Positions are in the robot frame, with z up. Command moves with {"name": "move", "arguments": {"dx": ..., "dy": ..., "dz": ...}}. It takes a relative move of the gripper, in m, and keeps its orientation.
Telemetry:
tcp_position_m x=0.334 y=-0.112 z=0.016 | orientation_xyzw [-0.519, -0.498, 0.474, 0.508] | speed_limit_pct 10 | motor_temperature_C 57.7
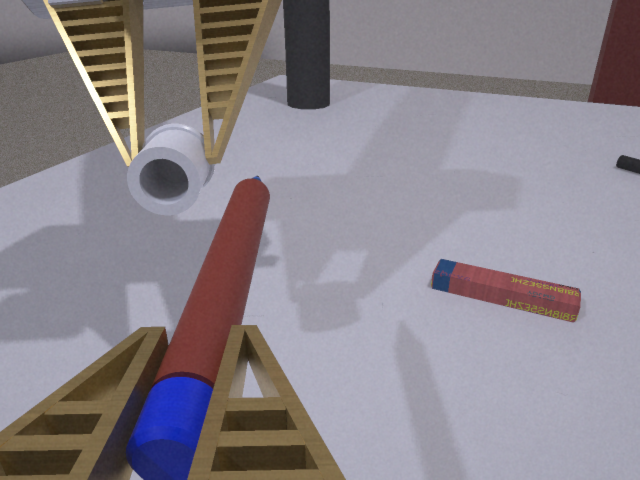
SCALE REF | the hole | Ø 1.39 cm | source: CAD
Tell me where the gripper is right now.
x=0.334 y=-0.112 z=0.016
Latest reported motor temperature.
57.7 C
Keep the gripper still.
{"name": "move", "arguments": {"dx": 0.000, "dy": 0.000, "dz": 0.000}}
